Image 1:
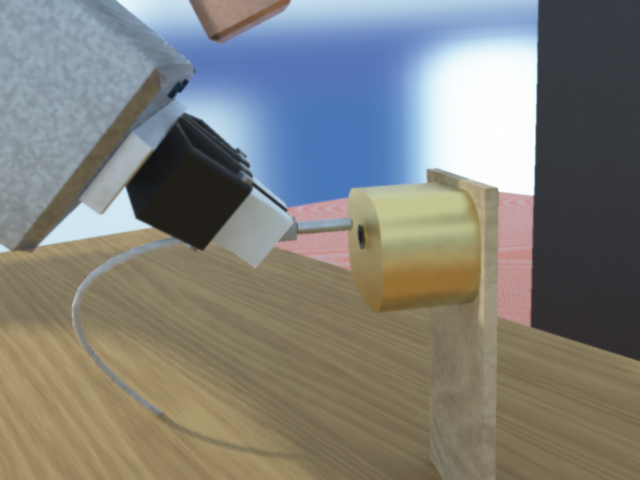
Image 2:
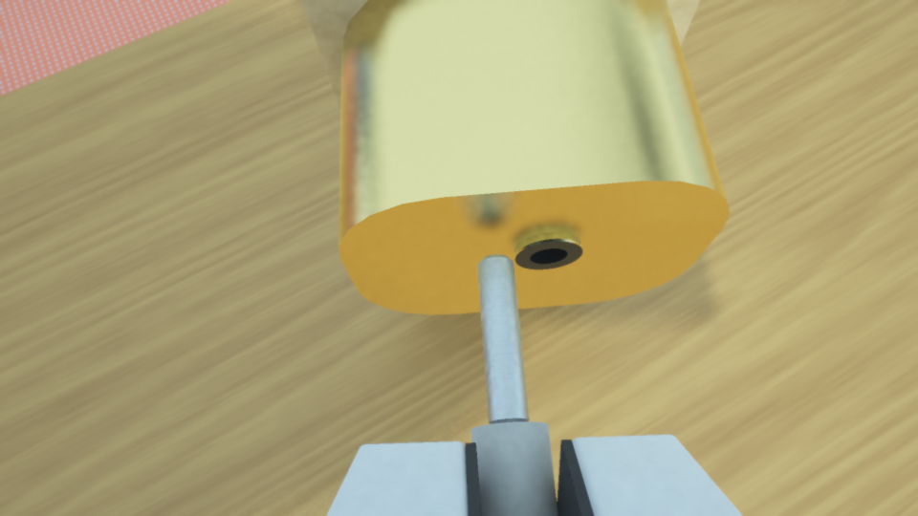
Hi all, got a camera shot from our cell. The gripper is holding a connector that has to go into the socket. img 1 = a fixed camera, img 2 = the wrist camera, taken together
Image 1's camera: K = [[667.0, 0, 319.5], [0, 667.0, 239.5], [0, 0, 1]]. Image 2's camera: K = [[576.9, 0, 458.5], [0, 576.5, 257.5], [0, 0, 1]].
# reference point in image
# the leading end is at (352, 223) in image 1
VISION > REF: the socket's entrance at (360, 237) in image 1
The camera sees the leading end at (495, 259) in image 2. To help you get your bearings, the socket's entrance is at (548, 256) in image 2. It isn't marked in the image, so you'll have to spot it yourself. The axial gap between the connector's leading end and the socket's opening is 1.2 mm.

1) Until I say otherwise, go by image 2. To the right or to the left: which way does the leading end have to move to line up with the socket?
right
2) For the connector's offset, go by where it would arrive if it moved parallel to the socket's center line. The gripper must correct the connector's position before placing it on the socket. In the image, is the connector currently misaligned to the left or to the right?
To the left
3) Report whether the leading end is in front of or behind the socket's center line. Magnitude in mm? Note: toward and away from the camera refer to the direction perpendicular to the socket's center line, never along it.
in front, 3.7 mm
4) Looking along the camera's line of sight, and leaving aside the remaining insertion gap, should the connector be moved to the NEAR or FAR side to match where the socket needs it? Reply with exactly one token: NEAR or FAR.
FAR
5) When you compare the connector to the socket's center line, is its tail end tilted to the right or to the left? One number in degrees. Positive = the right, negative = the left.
-1
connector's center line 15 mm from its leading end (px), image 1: (304, 227)
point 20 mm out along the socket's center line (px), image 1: (296, 242)
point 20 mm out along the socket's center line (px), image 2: (575, 434)
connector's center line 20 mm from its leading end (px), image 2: (511, 449)
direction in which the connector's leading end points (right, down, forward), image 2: [-0.05, -0.91, 0.41]
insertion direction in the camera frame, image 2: [-0.07, -0.91, 0.41]
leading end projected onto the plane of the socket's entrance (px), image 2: (494, 249)
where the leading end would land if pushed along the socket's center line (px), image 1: (355, 223)
